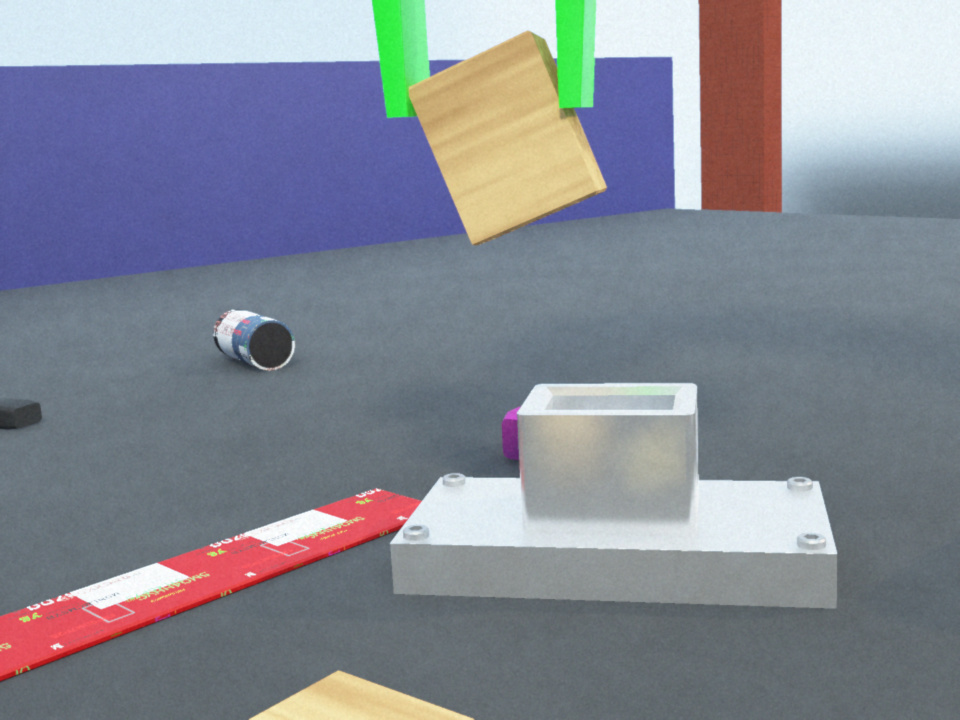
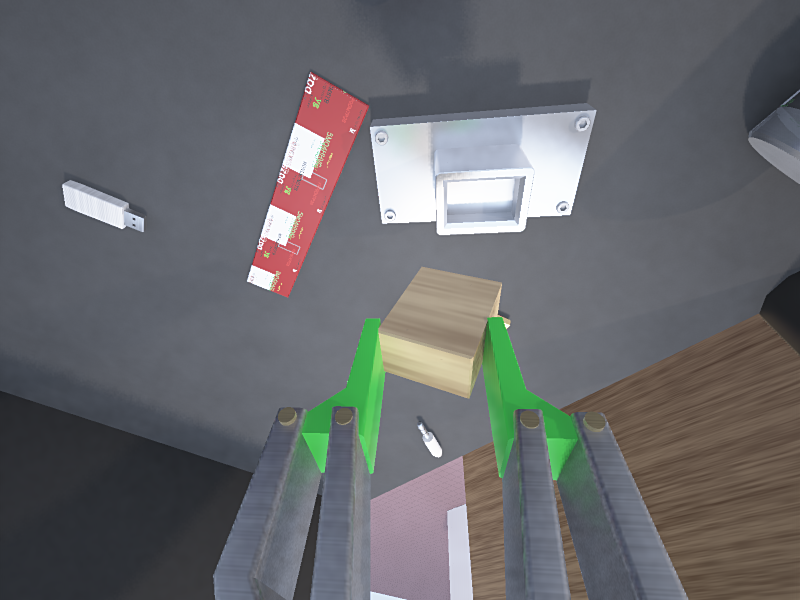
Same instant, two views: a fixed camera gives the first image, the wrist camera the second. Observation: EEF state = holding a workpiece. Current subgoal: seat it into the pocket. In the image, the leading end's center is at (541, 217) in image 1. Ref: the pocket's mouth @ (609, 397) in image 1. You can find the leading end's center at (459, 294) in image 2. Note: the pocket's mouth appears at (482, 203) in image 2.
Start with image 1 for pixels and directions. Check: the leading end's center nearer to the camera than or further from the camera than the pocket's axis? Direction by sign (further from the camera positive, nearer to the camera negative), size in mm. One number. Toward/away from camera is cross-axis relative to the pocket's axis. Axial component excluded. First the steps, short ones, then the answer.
Image 1: leading end at (541, 217), pocket at (609, 397)
Image 2: leading end at (459, 294), pocket at (482, 203)
Let g be the gap along the axis, d the offset away from image 1's camera, and s the offset to the right in image 1
s ≈ -15.4 mm
In image 1 it looks 44.2 mm out along the axis: 0.97 g + 0.24 d + 0.01 s = 44.2
In image 2 it looks 32.0 mm out along the axis: 0.46 g - 0.88 d + 0.14 s = 32.0
Solving: g = 49.0 mm, d = -13.2 mm
So: -13.2
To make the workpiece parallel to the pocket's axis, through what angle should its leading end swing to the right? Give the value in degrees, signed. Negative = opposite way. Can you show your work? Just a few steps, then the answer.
Leading end at (541, 217)
30 mm back along its center line: (493, 102)
If it were straight, that would be at (536, 91)
The difference has a component of 43.8 px to the left
At about 4.17 px/mm, that's 43.8 / 4.17 = 10.5 mm
Its back end leans asin(10.5 / 30) = 20° that way, so its leading end points to the right
So: -20
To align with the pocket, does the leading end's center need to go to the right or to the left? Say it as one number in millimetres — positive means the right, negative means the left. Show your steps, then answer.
Leading end at (541, 217), pocket at (609, 397)
Gap along the axis ≈ 48.8 mm
Pushed straight in, it lands at (549, 412)
Its miss has a component of 60.0 px to the left
Scale that way ≈ 3.9 px/mm
Offset = 60.0 / 3.9 = 15.4 mm
So: +15.4
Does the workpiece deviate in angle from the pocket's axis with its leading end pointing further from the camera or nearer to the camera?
nearer
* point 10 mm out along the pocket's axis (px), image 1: (608, 360)
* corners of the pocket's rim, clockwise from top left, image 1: (552, 388), (675, 387), (672, 407), (540, 407)
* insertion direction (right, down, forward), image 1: [0.05, 0.98, 0.20]
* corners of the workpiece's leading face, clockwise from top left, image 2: (423, 267), (500, 282), (495, 320), (424, 303)
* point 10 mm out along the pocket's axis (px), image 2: (484, 213)
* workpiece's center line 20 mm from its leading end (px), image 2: (443, 325)
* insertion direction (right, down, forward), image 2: [0.06, -0.66, 0.75]
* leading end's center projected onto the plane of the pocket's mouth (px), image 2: (453, 232)
